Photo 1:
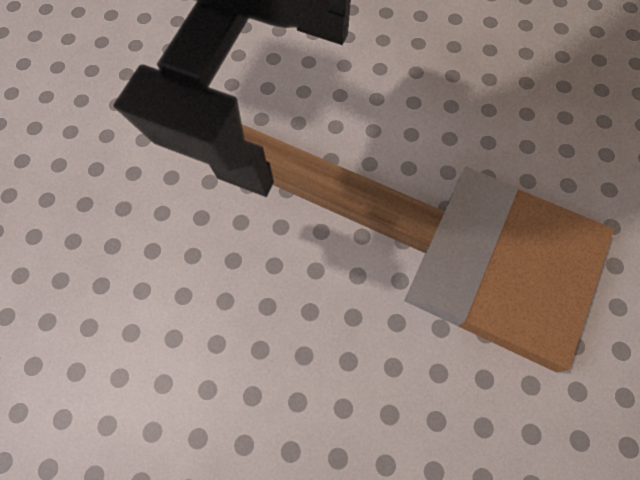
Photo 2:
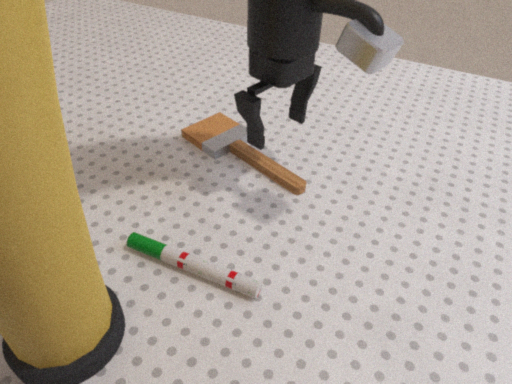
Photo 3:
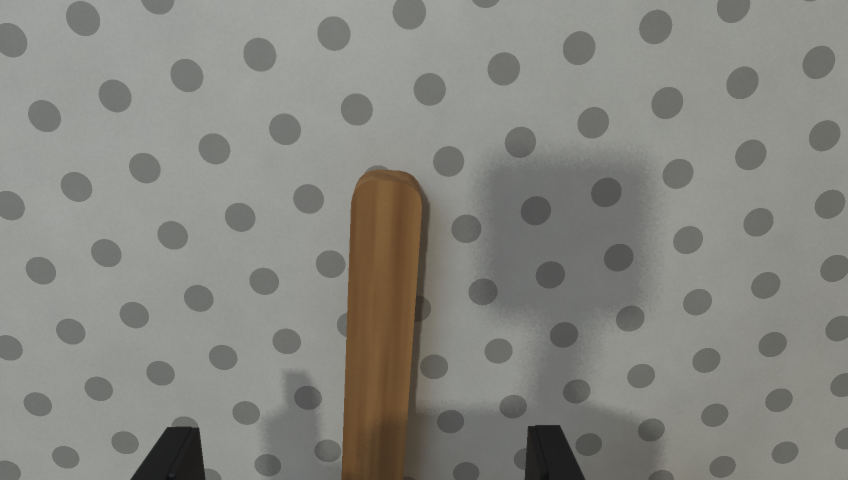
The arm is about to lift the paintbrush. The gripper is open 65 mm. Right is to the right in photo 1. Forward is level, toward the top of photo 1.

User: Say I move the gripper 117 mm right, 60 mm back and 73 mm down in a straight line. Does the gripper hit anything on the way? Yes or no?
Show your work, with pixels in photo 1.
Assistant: Path of the gripper's tip: (286, 102) to (543, 300)
Height above the table: 62 mm to -10 mm
After 103 mm, a finger hits the paintbrush at (443, 310).
Answer: Yes
